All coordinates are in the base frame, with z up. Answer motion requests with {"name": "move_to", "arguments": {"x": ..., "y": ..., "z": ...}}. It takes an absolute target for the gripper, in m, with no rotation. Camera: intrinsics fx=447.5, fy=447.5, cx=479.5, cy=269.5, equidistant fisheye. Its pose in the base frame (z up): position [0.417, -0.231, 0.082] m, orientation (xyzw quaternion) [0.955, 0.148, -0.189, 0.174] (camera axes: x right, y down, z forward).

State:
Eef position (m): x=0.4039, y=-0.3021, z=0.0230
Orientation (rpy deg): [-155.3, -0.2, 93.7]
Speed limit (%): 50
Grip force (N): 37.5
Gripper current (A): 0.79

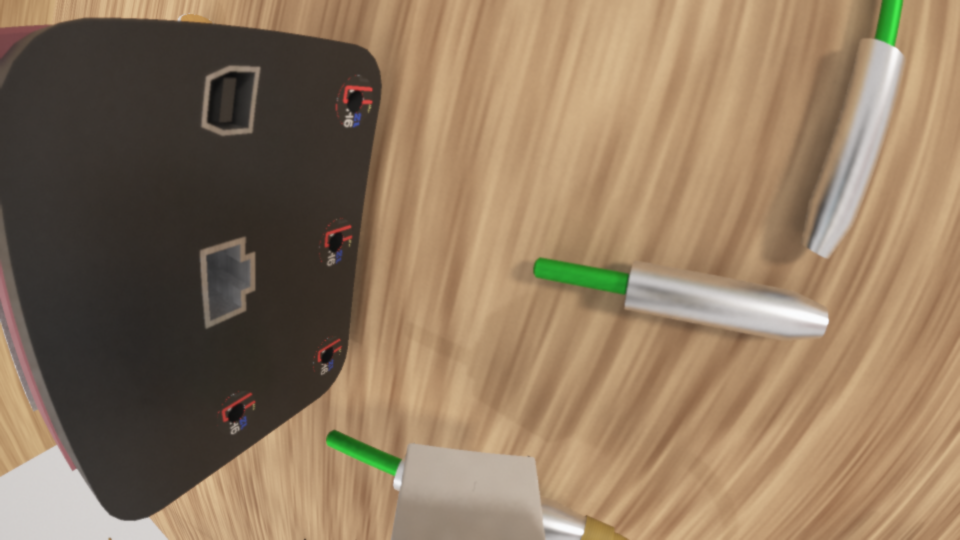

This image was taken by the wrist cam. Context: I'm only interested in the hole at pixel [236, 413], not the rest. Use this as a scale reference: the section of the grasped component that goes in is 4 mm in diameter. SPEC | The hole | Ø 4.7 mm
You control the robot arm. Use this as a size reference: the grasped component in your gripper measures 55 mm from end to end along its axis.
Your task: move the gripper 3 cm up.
{"name": "move_to", "arguments": {"x": 0.4039, "y": -0.3021, "z": 0.0530}}
